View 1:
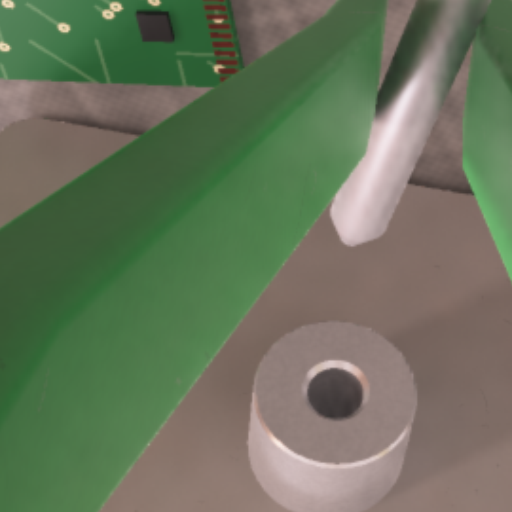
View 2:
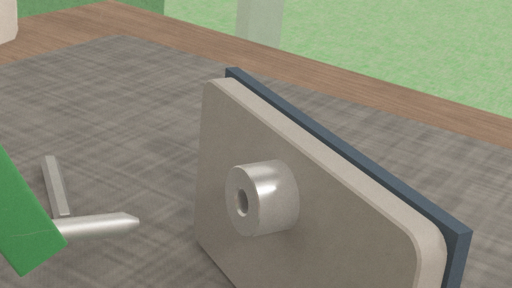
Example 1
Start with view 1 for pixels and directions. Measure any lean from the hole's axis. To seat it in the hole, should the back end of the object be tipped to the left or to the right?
left

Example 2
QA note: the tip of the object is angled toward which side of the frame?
Left

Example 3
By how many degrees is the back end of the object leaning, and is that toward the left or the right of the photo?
9°, toward the right.

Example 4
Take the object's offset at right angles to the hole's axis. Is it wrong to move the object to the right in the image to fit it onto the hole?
No

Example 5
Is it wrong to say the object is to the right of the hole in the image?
Yes

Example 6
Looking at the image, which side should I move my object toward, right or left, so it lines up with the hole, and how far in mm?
Right, 1.4 mm
